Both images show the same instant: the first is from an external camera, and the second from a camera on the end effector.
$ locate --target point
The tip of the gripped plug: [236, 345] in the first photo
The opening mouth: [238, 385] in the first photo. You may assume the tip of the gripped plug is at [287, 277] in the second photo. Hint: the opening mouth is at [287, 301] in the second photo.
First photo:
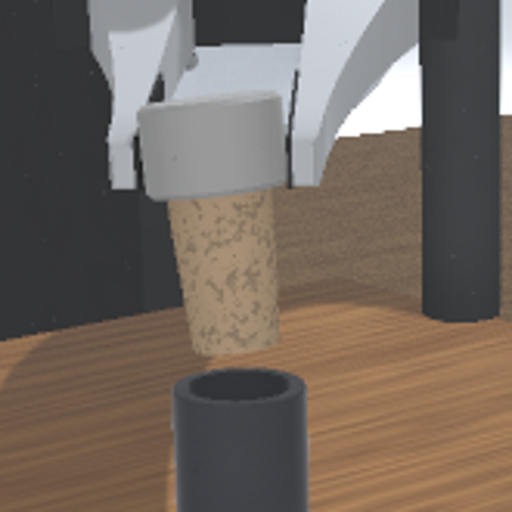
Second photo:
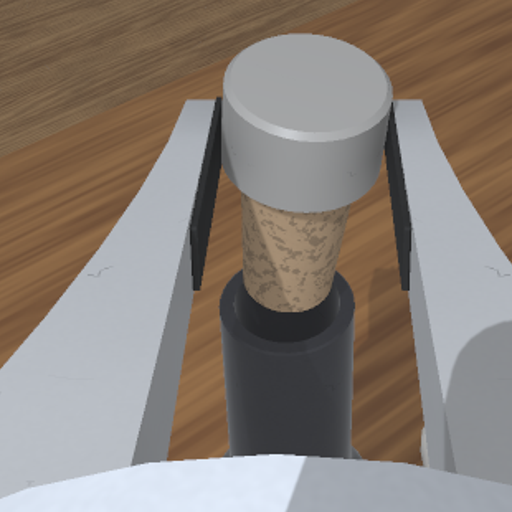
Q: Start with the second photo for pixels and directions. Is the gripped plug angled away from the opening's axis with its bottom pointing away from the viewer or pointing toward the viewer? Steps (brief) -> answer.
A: If it were straight, the gripped plug would be seen about 45° from end-on
It's seen about 41° from end-on
Its rear end leans 45 - 41 = 4° toward the viewer, so its bottom points away from the viewer
Final answer: away

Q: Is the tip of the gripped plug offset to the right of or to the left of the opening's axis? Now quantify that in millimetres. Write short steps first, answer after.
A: Bottom at [287, 277], opening at [287, 301]
Gap along the axis ≈ 7.6 mm
Pushed straight in, it lands at [288, 306]
Its miss has a component of 1.1 px to the right
Scale that way ≈ 5.29 px/mm
Offset = 1.1 / 5.29 = 0.2 mm
Final answer: right, 0.2 mm

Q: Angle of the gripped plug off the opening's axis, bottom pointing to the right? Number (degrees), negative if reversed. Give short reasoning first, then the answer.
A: Bottom at [287, 277]
30 mm back along its center line: [300, 157]
If it were straight, that would be at [284, 150]
The difference has a component of 15.5 px to the right
At about 5.94 px/mm, that's 15.5 / 5.94 = 2.6 mm
Its rear end leans asin(2.6 / 30) = 5° that way, so its bottom points to the left
Final answer: -5
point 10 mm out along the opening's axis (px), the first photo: [237, 334]
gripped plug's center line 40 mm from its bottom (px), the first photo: [212, 134]
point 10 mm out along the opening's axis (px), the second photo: [286, 263]
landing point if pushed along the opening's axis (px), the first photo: [238, 383]

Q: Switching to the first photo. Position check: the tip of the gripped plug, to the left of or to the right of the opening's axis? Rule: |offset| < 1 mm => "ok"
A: ok
